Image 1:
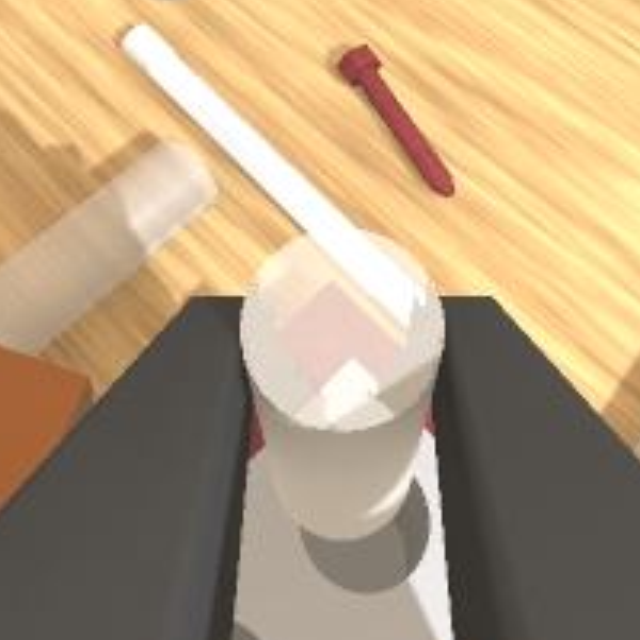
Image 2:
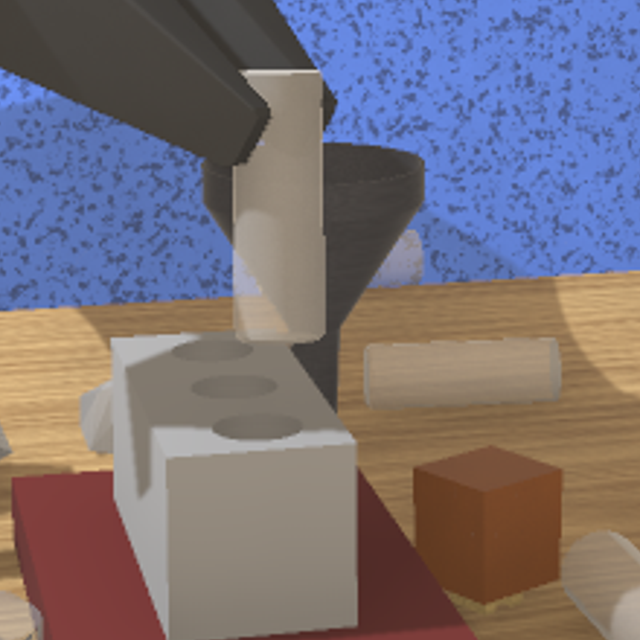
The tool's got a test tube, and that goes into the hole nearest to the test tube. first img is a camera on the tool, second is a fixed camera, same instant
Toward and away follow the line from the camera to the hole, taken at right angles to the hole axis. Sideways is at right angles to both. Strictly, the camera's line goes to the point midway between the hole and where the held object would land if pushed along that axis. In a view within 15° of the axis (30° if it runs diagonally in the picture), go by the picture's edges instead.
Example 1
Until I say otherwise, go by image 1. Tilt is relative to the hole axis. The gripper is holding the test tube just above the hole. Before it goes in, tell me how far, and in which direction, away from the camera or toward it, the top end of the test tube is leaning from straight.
5.6 degrees, toward the camera
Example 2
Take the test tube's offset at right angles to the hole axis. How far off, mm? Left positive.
5.5 mm
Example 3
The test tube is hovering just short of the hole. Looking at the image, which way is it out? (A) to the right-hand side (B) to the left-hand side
B
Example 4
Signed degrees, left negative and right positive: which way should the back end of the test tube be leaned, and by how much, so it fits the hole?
+3.4°
